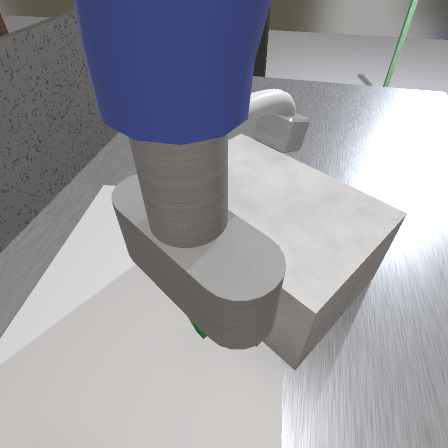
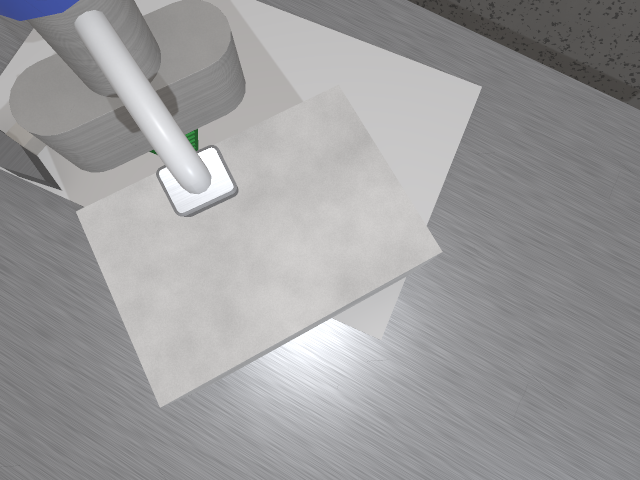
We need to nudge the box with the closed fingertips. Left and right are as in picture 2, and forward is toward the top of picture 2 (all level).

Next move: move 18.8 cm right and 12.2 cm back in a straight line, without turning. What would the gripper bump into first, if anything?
The box
